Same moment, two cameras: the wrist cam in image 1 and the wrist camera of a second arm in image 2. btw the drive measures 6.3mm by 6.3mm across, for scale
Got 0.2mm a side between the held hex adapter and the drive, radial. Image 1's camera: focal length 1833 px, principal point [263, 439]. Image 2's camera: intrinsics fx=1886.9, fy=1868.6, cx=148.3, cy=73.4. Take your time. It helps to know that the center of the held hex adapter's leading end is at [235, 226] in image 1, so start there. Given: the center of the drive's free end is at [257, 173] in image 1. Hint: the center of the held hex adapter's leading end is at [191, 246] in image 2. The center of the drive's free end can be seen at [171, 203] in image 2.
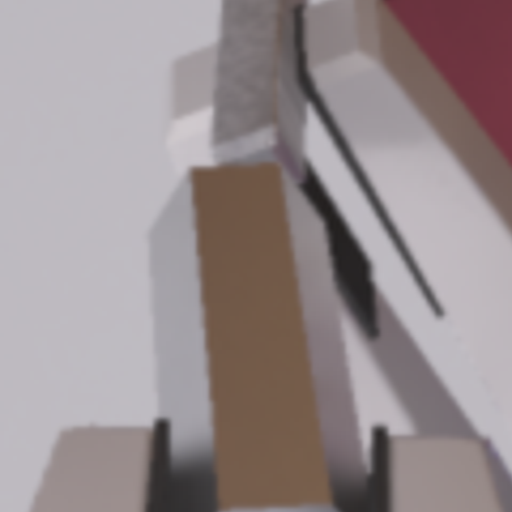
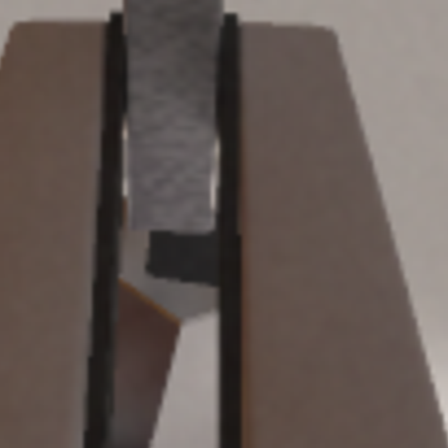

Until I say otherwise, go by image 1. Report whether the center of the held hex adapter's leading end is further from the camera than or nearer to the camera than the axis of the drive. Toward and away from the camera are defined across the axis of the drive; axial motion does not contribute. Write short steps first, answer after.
Image 1: leading end at [235, 226], drive at [257, 173]
Image 2: leading end at [191, 246], drive at [171, 203]
Let g be the gap along the axis, d the offset away from image 1's camera, and s the offset to the right in image 1
s ≈ -1.5 mm
In image 1 it looks 4.4 mm out along the axis: 0.6 g + 0.8 d + 0.01 s = 4.4
In image 2 it looks 1.7 mm across the axis (right is positive): 0.46 d - 0.89 s = 1.7
Solving: g = 6.3 mm, d = 0.8 mm
=> further
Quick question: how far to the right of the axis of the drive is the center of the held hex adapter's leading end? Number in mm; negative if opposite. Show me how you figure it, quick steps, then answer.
Leading end at [235, 226], drive at [257, 173]
Gap along the axis ≈ 6.4 mm
Pushed straight on, it lands at [238, 178]
Its miss has a component of 18.0 px to the left
Scale that way ≈ 11.85 px/mm
Offset = 18.0 / 11.85 = 1.5 mm
=> -1.5
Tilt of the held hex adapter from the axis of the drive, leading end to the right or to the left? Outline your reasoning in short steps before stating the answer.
Leading end at [235, 226]
30 mm back along its center line: [265, 479]
If it were straight, that would be at [219, 491]
The difference has a component of 44.9 px to the right
At about 14.24 px/mm, that's 44.9 / 14.24 = 3.2 mm
Its tail end leans asin(3.2 / 30) = 6° that way, so its leading end points to the left
=> left
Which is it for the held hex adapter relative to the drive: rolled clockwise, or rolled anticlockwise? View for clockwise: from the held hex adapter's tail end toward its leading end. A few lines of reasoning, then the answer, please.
Across its leading end, its midline runs from [171, 260] to [301, 191]
Matched to the drive, that would run from [167, 255] to [305, 196]
So it's rolled about 6° anticlockwise
=> anticlockwise
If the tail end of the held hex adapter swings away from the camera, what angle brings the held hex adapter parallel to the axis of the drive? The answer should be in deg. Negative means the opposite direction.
2
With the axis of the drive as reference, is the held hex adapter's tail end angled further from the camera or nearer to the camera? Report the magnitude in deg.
nearer, 2°
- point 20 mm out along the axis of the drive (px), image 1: [249, 330]
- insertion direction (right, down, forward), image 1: [0.03, -0.70, 0.71]
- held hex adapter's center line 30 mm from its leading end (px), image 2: [149, 416]
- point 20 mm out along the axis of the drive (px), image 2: [169, 329]
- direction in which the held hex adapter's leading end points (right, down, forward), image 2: [0.11, -0.60, -0.80]
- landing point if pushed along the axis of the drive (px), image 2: [192, 203]
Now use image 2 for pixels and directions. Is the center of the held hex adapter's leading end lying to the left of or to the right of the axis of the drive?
right
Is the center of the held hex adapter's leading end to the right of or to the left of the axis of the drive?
right
